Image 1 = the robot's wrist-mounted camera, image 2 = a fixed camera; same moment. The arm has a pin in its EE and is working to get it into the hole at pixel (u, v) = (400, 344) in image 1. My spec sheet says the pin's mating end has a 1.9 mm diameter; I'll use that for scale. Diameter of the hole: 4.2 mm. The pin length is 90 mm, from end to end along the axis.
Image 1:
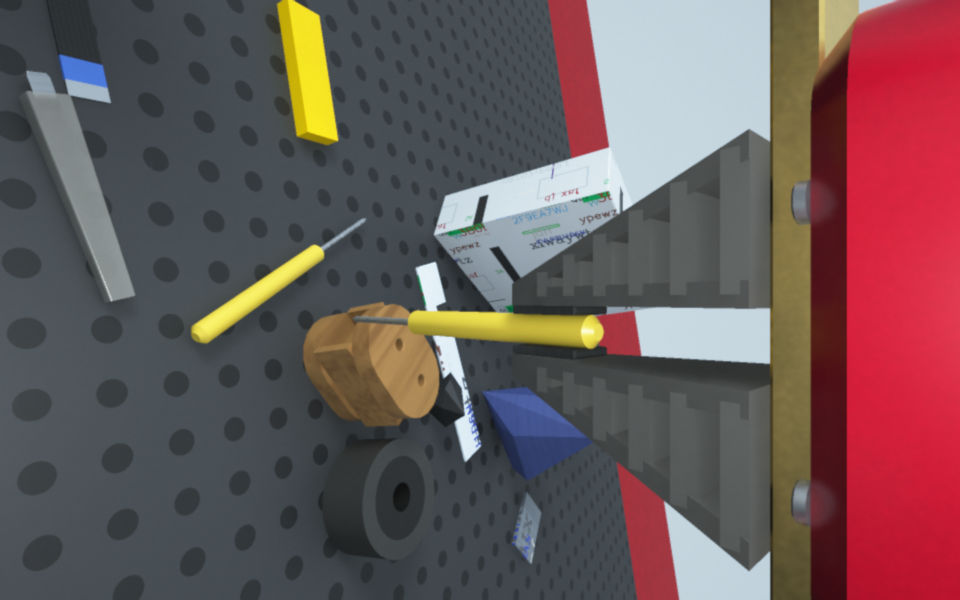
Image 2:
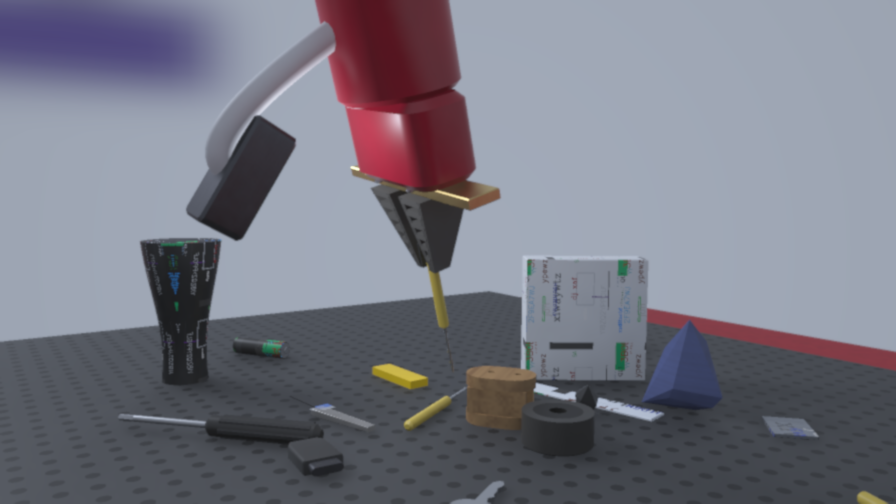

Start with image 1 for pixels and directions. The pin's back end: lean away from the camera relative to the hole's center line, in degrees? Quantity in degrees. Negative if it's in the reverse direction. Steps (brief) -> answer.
If it were straight, the pin would be seen about 47° from end-on
It's seen about 29° from end-on
Its back end leans 47 - 29 = 18° towards the camera, so its tip points away from the camera
Answer: -18

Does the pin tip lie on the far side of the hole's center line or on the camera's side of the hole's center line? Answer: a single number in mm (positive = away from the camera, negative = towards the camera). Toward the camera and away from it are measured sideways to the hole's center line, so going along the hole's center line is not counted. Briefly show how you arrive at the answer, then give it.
Image 1: tip at [352, 319], hole at [400, 344]
Image 2: tip at [453, 373], hole at [491, 371]
Let g be the gap along the axis, d the offset away from image 1's camera, and s the offset downward in image 1
s ≈ -10.8 mm
In image 1 it looks -13.6 mm out along the axis: 0.79 g + 0.62 d + 0.02 s = -13.6
In image 2 it looks -23.6 mm across the axis (right is positive): 0.75 d + 0.66 s = -23.6
Solving: g = 0.3 mm, d = -22.0 mm
Answer: -22.0

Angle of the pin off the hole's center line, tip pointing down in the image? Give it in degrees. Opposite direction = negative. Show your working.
Tip at [352, 319]
50 mm back along its center line: [456, 324]
If it were straight, that would be at [492, 294]
The difference has a component of 25.2 px down in the image
At about 3.94 px/mm, that's 25.2 / 3.94 = 6.4 mm
Its back end leans asin(6.4 / 50) = 7° that way, so its tip points up in the image
Answer: -7
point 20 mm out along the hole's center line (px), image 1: [448, 338]
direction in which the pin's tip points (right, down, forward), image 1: [-0.68, 0.00, 0.73]
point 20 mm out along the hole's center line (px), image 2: [491, 340]
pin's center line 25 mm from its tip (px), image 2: [446, 338]
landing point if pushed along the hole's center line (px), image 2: [453, 373]
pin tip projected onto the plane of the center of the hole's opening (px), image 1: [351, 319]

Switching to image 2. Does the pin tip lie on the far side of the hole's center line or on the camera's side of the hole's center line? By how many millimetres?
5.8 mm to the camera's side

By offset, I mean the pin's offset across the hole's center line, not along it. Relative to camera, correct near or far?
Far
